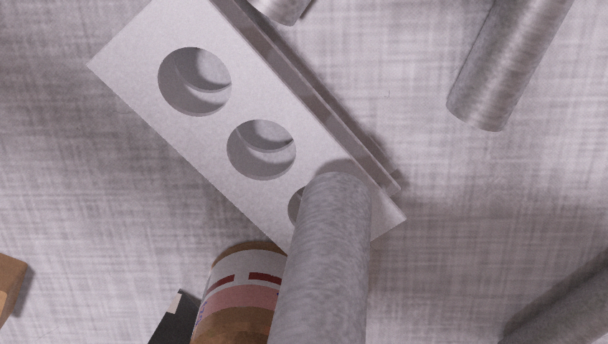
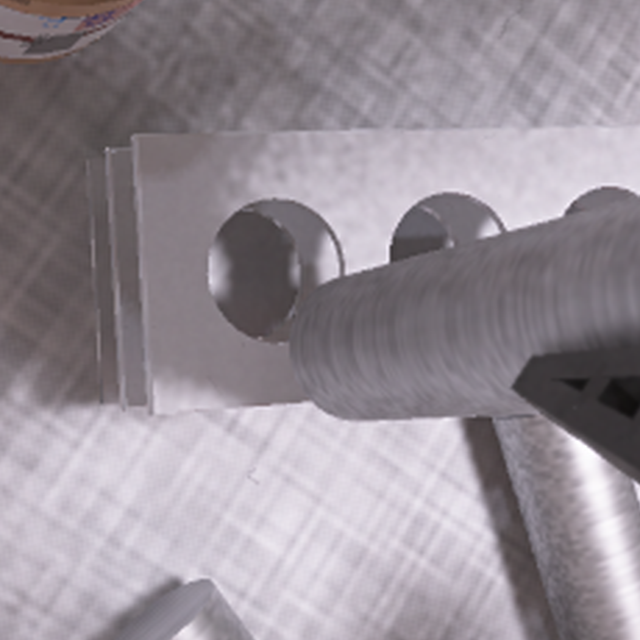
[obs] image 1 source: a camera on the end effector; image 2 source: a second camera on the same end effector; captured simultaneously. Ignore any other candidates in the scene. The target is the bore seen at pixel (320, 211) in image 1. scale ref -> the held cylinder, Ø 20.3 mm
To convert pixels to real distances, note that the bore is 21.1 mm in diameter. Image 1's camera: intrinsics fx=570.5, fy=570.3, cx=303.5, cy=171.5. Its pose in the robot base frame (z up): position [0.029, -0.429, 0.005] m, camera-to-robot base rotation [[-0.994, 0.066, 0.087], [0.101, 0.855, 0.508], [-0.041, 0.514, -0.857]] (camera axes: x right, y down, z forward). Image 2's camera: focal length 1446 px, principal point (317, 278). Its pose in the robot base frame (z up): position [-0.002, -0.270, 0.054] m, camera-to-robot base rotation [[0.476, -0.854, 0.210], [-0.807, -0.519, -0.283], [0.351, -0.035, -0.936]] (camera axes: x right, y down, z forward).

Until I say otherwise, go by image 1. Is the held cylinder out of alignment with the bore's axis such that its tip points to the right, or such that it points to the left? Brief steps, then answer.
Tip at (336, 201)
50 mm back along its center line: (318, 332)
If it were straight, that would be at (338, 332)
The difference has a component of 20.5 px to the left
At about 4.67 px/mm, that's 20.5 / 4.67 = 4.4 mm
Its tail end leans asin(4.4 / 50) = 5° that way, so its tip points to the right
=> Right
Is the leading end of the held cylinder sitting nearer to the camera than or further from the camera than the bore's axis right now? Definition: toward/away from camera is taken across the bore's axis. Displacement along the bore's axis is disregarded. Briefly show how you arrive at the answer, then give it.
Image 1: tip at (336, 201), bore at (320, 211)
Image 2: tip at (356, 348), bore at (277, 270)
Let g be the gap along the axis, d the offset away from image 1's camera, and s the offset to the right in image 1
s ≈ 4.9 mm
In image 1 it looks -2.8 mm out along the axis: 0.57 g + 0.82 d - 0.02 s = -2.8
In image 2 it looks 9.6 mm out along the axis: 0.33 g - 0.69 d - 0.64 s = 9.6
Solving: g = 12.9 mm, d = -12.3 mm
=> Nearer
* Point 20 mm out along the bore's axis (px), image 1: (319, 250)
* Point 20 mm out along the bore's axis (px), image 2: (327, 264)
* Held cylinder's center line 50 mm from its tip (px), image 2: (552, 317)
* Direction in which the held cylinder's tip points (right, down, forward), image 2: [-0.39, 0.11, 0.91]
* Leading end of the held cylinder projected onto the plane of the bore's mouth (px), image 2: (323, 347)
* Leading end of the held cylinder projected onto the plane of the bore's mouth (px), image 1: (336, 178)
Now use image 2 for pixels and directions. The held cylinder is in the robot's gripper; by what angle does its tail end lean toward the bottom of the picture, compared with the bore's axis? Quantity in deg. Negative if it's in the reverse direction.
-4
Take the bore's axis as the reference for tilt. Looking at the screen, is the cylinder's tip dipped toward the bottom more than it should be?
Yes
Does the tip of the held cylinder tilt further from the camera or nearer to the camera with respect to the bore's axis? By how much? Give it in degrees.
Nearer, 3 degrees
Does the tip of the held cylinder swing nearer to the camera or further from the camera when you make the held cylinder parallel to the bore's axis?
Further
